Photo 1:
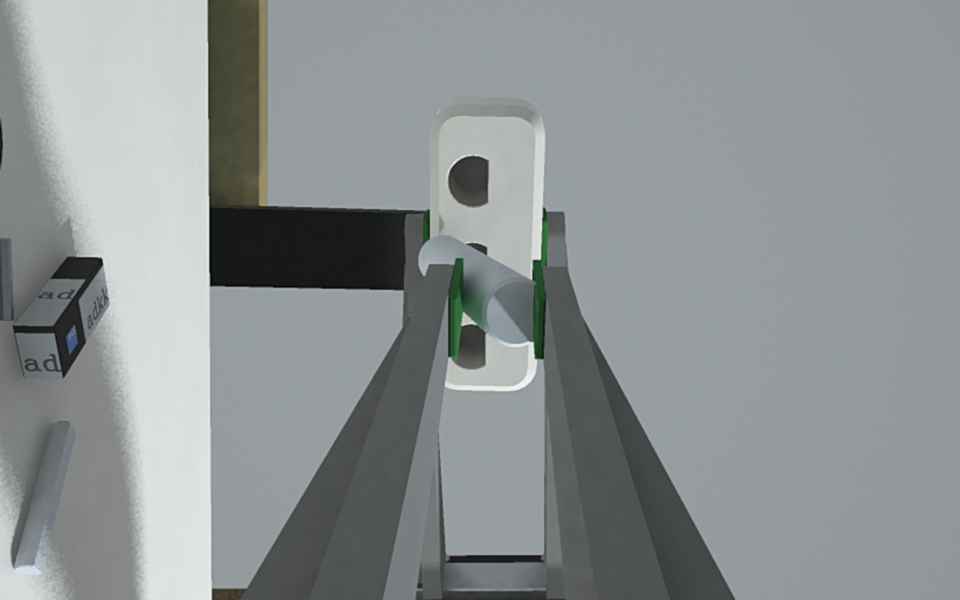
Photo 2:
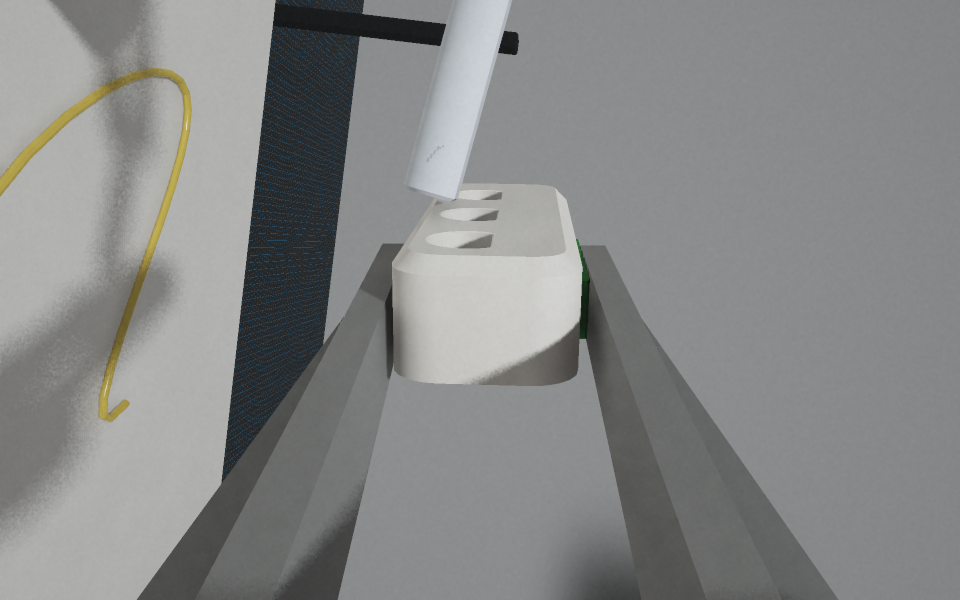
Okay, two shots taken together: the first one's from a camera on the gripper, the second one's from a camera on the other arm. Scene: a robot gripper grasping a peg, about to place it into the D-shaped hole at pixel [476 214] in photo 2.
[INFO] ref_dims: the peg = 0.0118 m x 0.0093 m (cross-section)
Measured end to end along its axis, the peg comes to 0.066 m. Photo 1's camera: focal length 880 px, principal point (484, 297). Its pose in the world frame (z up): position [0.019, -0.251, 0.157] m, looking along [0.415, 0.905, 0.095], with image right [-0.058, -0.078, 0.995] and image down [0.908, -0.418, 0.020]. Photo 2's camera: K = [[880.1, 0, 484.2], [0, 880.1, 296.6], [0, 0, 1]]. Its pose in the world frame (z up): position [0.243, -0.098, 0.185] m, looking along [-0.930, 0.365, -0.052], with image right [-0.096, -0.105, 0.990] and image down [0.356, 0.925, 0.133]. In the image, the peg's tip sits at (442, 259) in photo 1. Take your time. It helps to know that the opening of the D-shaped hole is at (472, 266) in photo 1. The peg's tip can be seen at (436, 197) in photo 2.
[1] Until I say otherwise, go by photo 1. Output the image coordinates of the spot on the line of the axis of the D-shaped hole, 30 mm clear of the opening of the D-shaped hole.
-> (467, 309)
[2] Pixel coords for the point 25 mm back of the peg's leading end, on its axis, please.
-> (464, 275)
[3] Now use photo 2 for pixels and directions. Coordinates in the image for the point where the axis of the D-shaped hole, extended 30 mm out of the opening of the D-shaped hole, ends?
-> (477, 28)
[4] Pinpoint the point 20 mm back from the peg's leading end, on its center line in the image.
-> (467, 82)
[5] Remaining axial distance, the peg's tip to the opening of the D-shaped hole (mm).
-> 2.4 mm
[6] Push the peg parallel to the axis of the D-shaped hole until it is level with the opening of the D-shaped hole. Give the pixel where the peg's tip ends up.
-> (436, 210)
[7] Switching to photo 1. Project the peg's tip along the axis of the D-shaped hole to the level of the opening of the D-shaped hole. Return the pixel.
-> (443, 256)
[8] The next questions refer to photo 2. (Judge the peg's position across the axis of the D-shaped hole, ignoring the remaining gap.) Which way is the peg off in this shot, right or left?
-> It's off to the left.
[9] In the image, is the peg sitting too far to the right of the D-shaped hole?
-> No
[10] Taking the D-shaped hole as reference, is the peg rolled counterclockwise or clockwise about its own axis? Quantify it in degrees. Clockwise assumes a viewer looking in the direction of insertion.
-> 0 degrees
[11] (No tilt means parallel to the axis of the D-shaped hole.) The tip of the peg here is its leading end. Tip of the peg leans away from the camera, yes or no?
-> No
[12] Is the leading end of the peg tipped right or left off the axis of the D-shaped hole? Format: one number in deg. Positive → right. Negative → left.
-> -15
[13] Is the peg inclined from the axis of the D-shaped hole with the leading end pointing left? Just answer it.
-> yes
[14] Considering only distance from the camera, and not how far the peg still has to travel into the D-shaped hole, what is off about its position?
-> It is too far from the camera
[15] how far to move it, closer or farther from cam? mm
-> closer, 2.9 mm
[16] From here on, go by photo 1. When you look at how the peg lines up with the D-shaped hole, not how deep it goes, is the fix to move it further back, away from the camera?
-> Yes
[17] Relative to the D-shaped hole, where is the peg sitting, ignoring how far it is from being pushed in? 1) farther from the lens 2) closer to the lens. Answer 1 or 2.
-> 2
